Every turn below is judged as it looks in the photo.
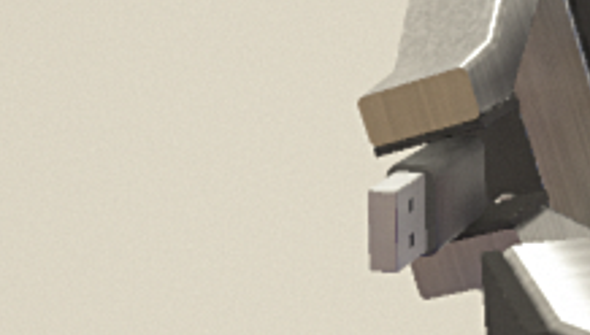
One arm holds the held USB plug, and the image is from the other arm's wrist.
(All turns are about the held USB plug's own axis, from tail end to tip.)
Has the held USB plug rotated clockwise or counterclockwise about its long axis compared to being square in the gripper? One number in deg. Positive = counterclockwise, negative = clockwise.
-17
